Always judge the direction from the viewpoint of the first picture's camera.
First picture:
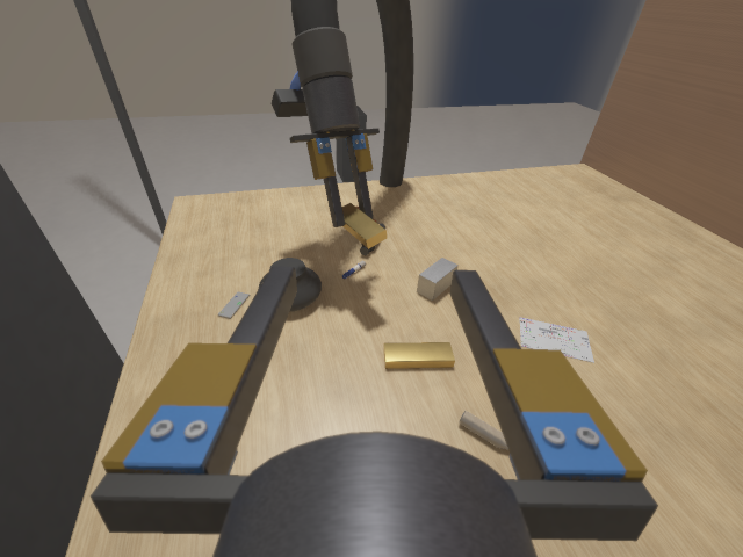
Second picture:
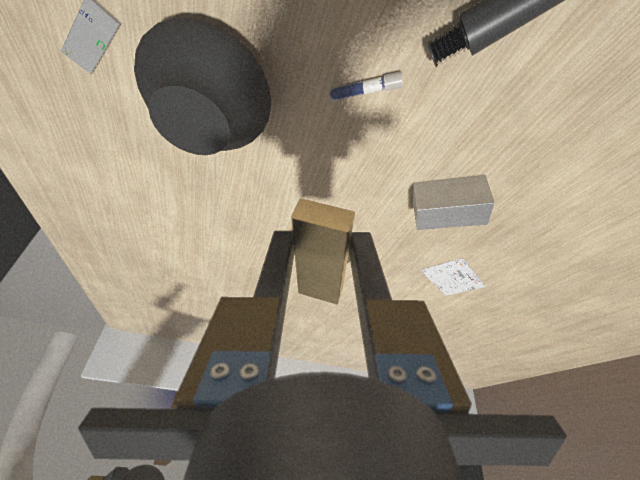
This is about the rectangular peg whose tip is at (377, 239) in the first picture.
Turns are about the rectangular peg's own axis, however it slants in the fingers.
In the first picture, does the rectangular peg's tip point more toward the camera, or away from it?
toward
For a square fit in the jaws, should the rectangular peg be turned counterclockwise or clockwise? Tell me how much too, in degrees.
17 deg clockwise
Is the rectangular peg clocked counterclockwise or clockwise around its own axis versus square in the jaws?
counterclockwise
